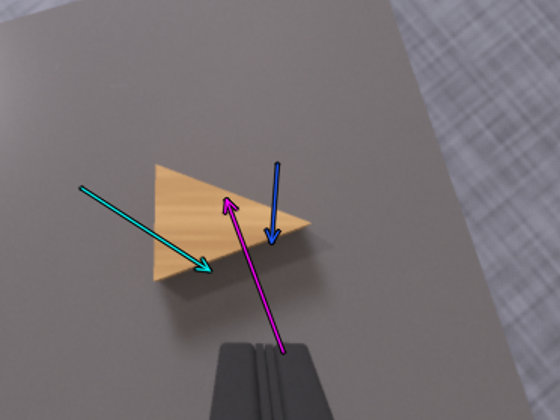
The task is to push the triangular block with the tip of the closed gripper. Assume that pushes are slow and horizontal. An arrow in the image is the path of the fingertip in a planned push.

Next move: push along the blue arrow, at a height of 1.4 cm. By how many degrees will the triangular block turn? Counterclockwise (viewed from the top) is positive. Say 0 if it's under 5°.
-40
